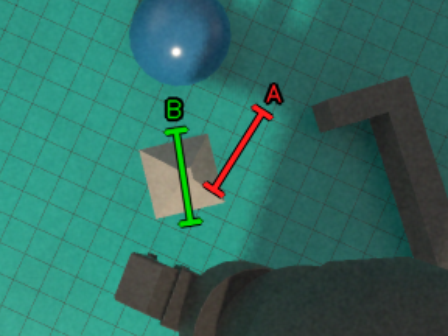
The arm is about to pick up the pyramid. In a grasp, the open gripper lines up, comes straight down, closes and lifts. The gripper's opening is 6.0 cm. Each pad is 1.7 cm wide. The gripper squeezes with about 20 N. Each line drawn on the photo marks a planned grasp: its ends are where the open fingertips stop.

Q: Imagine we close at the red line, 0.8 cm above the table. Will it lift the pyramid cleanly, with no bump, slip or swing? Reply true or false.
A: false
